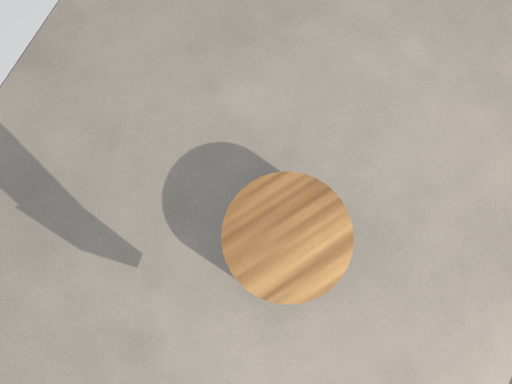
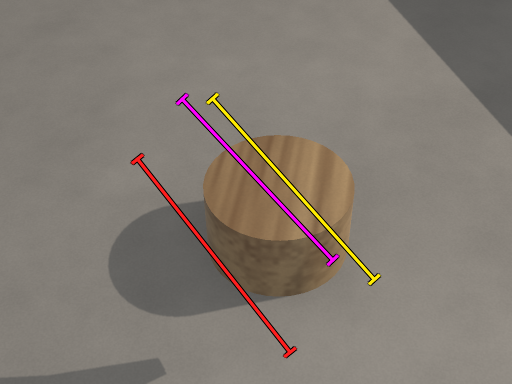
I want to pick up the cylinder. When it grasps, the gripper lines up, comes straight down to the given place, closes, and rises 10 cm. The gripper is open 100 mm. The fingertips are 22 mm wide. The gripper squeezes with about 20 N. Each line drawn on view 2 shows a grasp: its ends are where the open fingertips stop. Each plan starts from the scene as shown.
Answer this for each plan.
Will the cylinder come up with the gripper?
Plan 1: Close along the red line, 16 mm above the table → No.
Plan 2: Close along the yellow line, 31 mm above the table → No.
